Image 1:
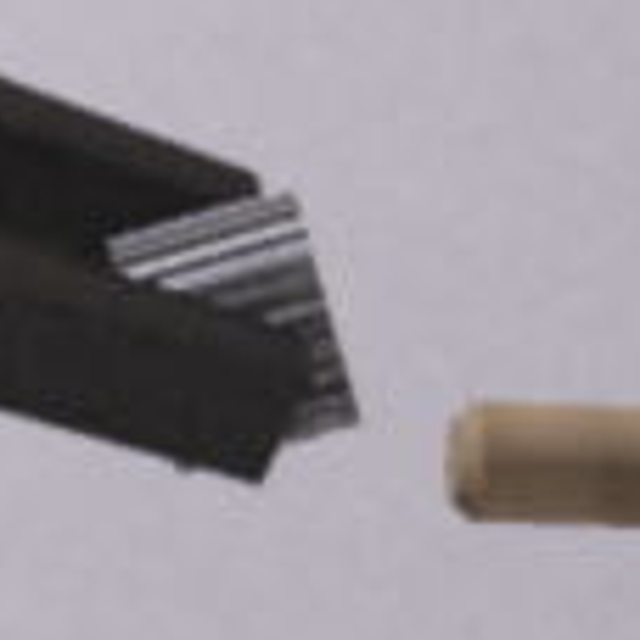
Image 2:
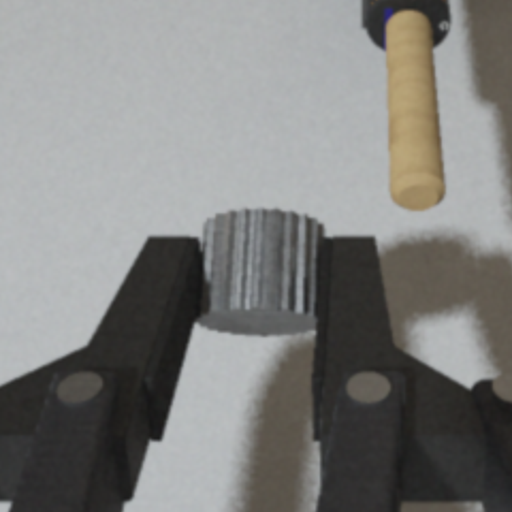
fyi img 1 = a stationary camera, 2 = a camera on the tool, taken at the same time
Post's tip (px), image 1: [453, 460]
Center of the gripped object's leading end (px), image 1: [328, 305]
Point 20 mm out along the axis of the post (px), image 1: [160, 449]
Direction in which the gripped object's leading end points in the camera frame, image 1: [0.95, -0.28, -0.15]
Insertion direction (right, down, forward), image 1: [1.00, 0.04, 0.03]
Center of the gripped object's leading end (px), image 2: [264, 228]
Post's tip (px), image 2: [418, 198]
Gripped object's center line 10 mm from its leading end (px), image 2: [261, 297]
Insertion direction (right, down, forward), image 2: [0.00, -0.66, 0.76]
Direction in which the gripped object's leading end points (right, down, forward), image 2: [0.00, -0.88, 0.47]
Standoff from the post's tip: 5.5 mm
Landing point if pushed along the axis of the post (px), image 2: [268, 199]
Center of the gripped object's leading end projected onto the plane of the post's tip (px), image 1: [405, 308]
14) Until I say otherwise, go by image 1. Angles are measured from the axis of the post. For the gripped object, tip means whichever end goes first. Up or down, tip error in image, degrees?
Up 18.6°
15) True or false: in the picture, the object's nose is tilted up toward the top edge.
True
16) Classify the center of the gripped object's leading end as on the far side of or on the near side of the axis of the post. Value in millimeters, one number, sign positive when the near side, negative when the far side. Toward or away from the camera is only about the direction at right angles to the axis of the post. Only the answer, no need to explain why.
-19.7
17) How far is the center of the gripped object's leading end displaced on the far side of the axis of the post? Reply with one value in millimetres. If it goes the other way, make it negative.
19.7
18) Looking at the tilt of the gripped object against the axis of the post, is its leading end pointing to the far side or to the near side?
Near side
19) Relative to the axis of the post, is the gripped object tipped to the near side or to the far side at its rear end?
Far side
